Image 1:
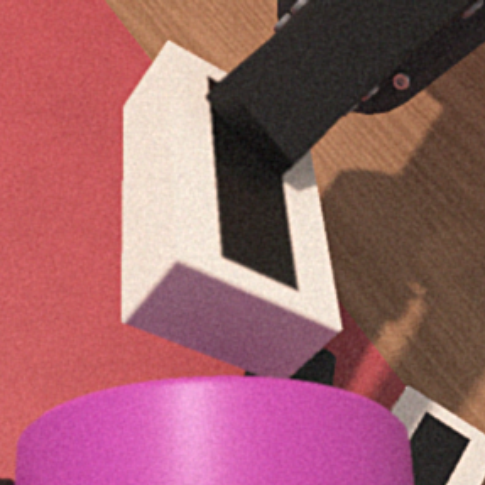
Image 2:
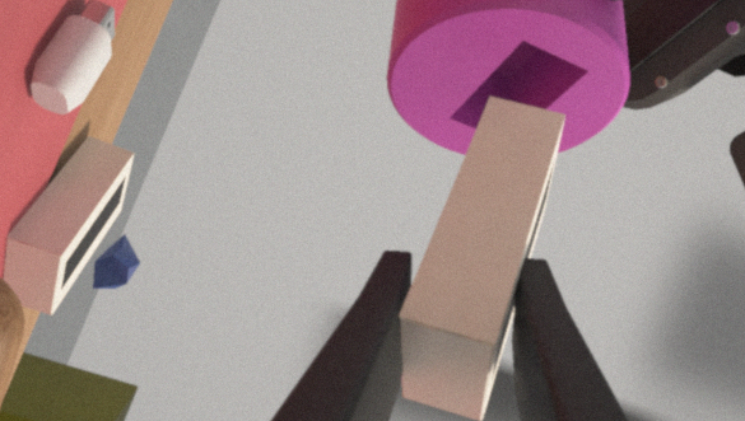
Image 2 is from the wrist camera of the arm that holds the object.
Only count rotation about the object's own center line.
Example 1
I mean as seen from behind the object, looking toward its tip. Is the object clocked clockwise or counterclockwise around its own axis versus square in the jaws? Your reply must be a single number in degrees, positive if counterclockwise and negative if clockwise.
-1
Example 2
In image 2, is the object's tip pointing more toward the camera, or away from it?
Away
